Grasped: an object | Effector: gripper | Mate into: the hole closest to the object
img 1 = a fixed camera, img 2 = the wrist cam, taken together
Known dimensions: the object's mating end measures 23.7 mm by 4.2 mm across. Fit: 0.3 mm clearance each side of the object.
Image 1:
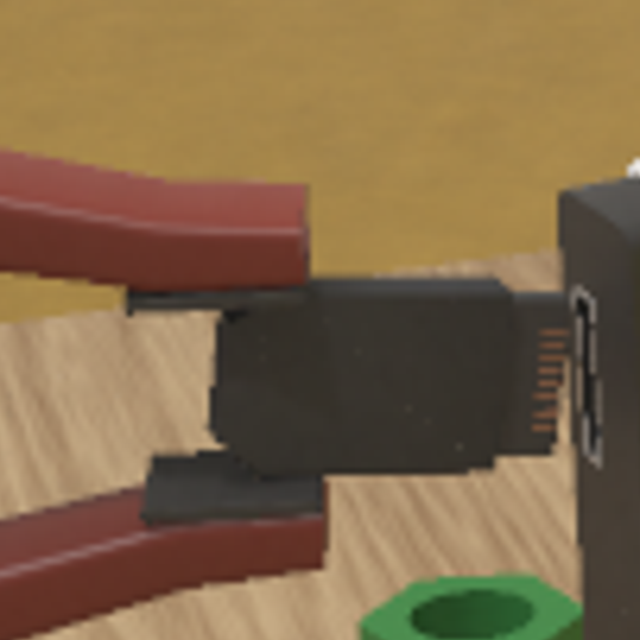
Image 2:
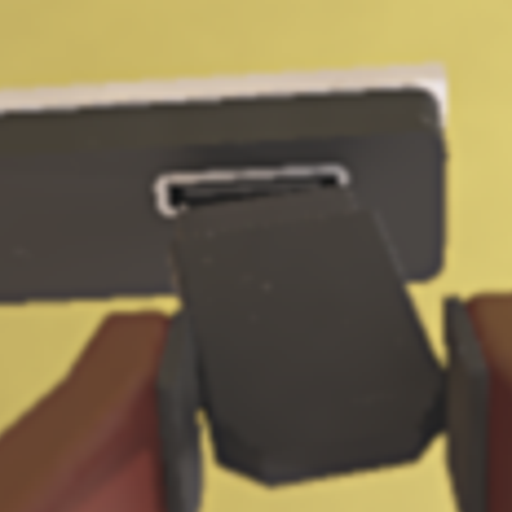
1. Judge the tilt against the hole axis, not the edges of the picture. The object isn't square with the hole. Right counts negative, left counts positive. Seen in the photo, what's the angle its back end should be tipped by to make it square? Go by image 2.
10°
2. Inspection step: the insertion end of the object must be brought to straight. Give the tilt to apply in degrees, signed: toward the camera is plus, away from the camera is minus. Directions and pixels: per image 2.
3°
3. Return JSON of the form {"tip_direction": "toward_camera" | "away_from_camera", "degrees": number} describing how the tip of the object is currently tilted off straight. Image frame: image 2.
{"tip_direction": "away_from_camera", "degrees": 3}
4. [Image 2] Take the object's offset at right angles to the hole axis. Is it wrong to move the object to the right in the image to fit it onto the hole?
Yes
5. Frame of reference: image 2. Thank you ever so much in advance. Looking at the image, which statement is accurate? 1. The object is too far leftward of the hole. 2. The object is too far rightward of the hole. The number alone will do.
2
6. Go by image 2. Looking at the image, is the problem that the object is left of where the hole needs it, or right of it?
It's right of it.
